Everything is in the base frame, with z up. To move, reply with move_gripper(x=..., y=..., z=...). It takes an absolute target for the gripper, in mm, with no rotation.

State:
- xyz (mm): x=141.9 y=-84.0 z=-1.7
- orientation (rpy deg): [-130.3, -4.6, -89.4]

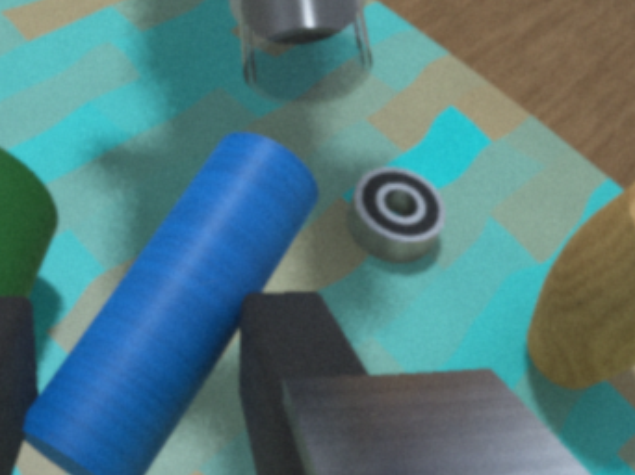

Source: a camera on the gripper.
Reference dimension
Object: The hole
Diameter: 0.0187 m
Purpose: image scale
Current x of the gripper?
141.9 mm
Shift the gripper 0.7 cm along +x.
move_gripper(x=148.9, y=-84.0, z=-1.7)
